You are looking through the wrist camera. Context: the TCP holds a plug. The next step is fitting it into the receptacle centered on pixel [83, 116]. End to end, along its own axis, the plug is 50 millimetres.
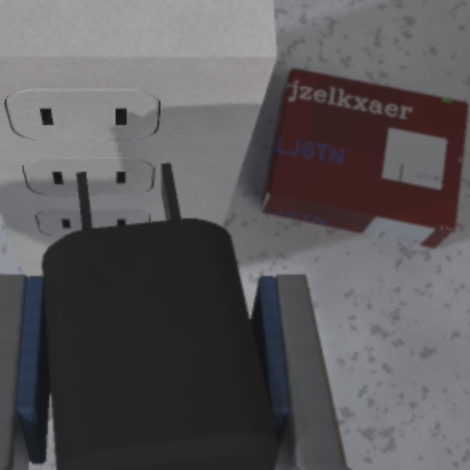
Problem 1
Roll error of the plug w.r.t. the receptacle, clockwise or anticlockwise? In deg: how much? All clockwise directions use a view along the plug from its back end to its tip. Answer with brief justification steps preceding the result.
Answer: Across its tip, its midline runs from [77, 184] to [170, 174]
Matched to the receptacle, that would run from [77, 183] to [170, 174]
So it's rolled about 1° anticlockwise
Final answer: Anticlockwise, 1°
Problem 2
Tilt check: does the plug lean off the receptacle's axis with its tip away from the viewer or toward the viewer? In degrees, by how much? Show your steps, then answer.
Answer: If it were straight, the plug would be seen about 69° from end-on
It's seen about 50° from end-on
Its back end leans 69 - 50 = 19° toward the viewer, so its tip points away from the viewer
Final answer: Away, 19°
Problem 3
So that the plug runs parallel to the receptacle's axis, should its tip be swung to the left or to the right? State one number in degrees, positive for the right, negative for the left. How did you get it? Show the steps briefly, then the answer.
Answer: Tip at [124, 179]
30 mm back along its center line: [149, 352]
If it were straight, that would be at [124, 377]
The difference has a component of 22.0 px to the right
At about 7.3 px/mm, that's 22.0 / 7.3 = 3.0 mm
Its back end leans asin(3.0 / 30) = 6° that way, so its tip points to the left
Final answer: 6
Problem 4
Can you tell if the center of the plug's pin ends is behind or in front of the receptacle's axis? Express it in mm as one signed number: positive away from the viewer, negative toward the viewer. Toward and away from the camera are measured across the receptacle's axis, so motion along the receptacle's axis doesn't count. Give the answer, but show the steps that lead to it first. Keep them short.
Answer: Tip at [124, 179], receptacle at [83, 116]
Gap along the axis ≈ 16.8 mm
Pushed straight in, it lands at [123, 80]
Its miss has a component of 37.1 px toward the viewer
Scale that way ≈ 2.72 px/mm
Offset = 37.1 / 2.72 = 13.6 mm
Final answer: -13.6
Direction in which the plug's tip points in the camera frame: [-0.12, -0.79, 0.61]
